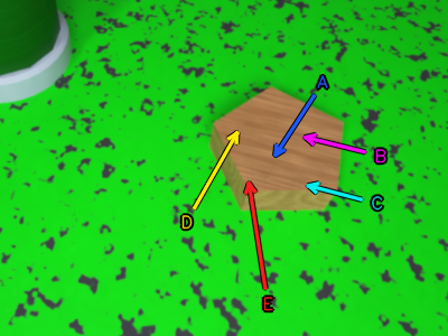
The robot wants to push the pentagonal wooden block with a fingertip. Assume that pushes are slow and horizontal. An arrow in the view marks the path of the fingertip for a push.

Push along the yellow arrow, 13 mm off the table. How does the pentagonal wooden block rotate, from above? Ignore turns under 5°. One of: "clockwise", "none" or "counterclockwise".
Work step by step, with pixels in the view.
The push goes from (194, 208) to (237, 133).
In the view, it goes mostly up.
The center of mass is at (277, 151).
The push's line passes left of the center of mass.
Pushing up, left of the center of mass, turns it clockwise.
Answer: clockwise
